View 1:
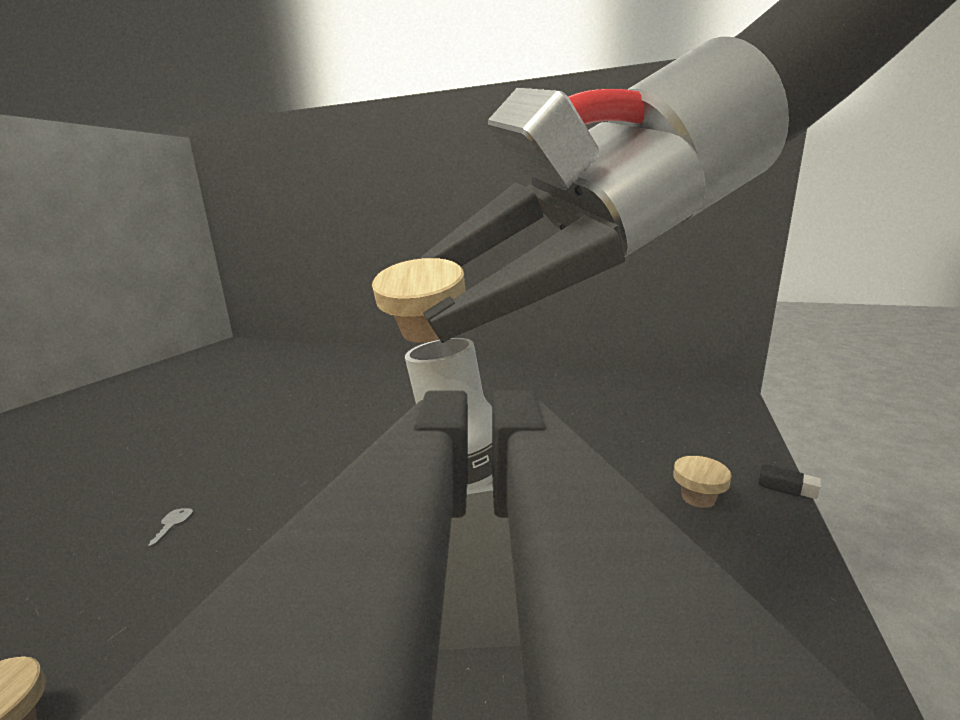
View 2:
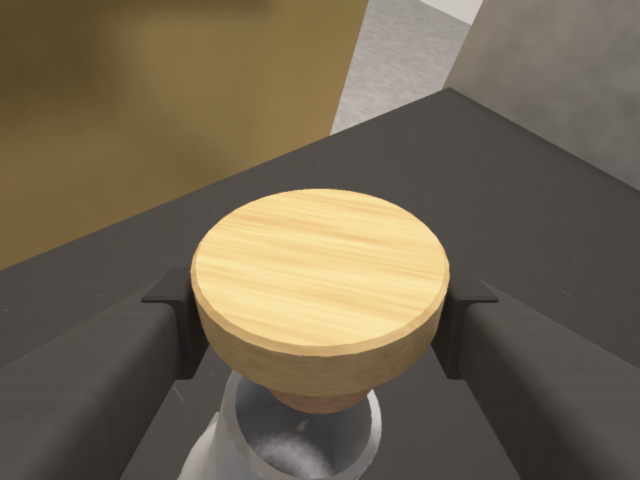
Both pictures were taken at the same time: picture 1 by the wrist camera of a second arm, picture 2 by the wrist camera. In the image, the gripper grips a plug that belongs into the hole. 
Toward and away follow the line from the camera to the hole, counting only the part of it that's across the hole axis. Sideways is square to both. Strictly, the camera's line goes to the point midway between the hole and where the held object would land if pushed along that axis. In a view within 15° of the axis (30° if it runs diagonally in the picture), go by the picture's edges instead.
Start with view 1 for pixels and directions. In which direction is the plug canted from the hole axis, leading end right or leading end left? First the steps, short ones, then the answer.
Leading end at (427, 328)
30 mm back along its center line: (418, 278)
If it were straight, that would be at (415, 274)
The difference has a component of 2.0 px right
At about 1.94 px/mm, that's 2.0 / 1.94 = 1.0 mm
Its tail end leans asin(1.0 / 30) = 2° that way, so its leading end points left
Answer: left
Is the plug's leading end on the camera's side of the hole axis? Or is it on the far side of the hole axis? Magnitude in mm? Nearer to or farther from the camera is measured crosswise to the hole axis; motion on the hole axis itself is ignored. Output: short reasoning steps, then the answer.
View 1: leading end at (427, 328), hole at (439, 348)
View 2: leading end at (320, 356), hole at (305, 403)
Let g be the gap along the axis, d the offset away from view 1's camera, and s the offset to the right in view 1
s ≈ -4.1 mm
In view 1 it looks 12.1 mm out along the axis: 0.96 g + 0.28 d = 12.1
In view 2 it looks -1.6 mm across the axis (right is positive): 0.98 d + 0.21 s = -1.6
Solving: g = 12.8 mm, d = -0.8 mm
Answer: camera's side, 0.8 mm
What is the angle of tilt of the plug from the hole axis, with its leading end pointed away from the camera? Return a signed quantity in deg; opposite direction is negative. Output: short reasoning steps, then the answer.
If it were straight, the plug would be seen about 76° from end-on
It's seen about 60° from end-on
Its tail end leans 76 - 60 = 16° towards the camera, so its leading end points away from the camera
Answer: 16
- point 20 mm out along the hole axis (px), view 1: (431, 314)
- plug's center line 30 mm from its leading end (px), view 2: (320, 255)
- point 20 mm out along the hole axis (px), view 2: (329, 353)
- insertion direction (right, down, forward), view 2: [-0.27, 0.77, 0.58]
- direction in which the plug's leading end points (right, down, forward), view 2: [0.00, 0.80, 0.59]
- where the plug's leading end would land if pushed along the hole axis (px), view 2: (305, 387)
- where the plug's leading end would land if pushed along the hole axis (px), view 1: (432, 350)
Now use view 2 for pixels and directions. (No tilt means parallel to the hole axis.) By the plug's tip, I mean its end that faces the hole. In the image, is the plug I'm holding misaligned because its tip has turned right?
Yes
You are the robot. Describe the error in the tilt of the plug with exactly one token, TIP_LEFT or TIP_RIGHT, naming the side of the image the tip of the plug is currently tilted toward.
TIP_RIGHT
